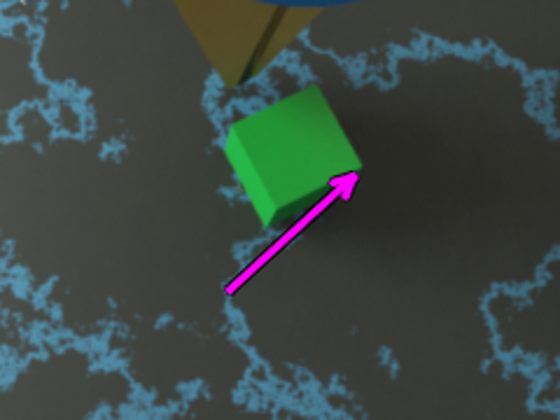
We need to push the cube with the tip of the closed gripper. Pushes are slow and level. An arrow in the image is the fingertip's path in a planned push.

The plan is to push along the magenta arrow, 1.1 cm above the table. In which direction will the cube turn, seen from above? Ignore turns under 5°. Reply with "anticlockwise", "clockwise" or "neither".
anticlockwise
